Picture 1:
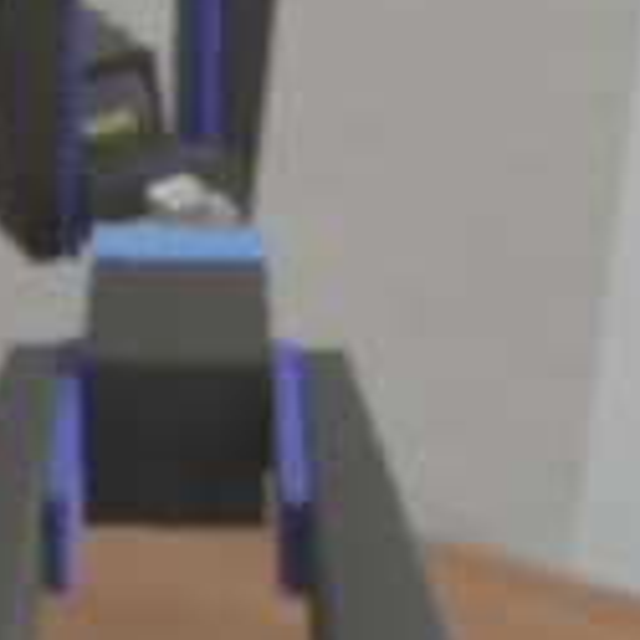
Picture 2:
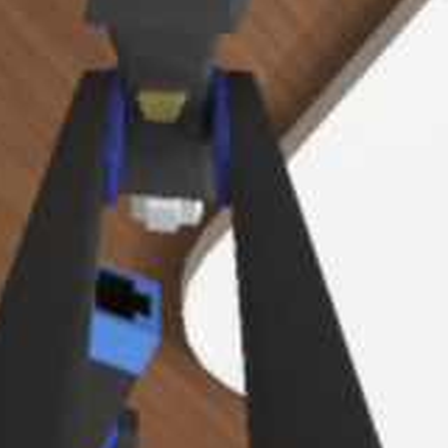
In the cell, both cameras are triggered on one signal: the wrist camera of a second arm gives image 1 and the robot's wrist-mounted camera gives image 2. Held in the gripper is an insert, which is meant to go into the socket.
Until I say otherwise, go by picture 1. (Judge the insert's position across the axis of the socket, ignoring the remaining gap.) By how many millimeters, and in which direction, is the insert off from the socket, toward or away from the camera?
0.7 mm away from the camera
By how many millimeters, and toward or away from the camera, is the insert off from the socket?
0.7 mm away from the camera.
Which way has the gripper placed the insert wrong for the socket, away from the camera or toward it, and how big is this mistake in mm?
Away from the camera, 0.7 mm.
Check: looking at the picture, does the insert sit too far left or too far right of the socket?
Too far right
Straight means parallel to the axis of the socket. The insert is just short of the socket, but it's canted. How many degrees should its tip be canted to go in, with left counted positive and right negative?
+23°
